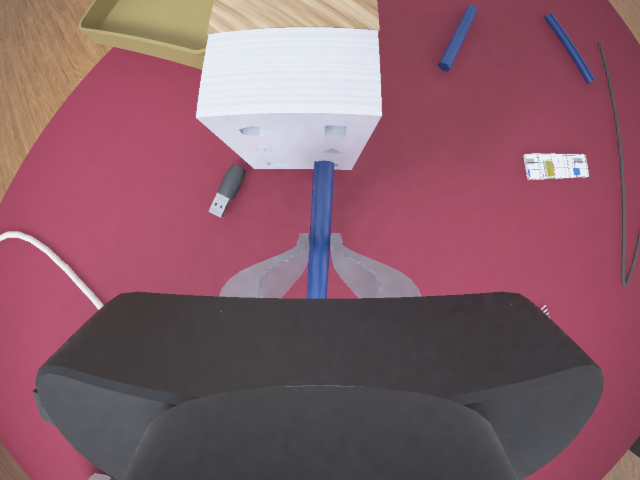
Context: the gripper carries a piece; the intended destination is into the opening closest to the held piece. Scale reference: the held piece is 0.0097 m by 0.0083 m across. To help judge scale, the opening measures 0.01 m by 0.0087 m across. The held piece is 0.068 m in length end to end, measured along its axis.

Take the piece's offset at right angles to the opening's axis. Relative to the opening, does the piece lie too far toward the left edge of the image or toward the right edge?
It lies too far toward the left edge.
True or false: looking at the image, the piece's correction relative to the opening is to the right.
True
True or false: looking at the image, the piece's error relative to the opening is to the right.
False
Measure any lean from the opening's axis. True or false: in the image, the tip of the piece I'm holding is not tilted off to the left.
True
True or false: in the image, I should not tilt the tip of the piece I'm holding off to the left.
False
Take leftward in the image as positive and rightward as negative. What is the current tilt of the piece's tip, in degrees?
-2°
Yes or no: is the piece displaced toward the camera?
Yes
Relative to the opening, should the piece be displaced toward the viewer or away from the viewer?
Away from the viewer
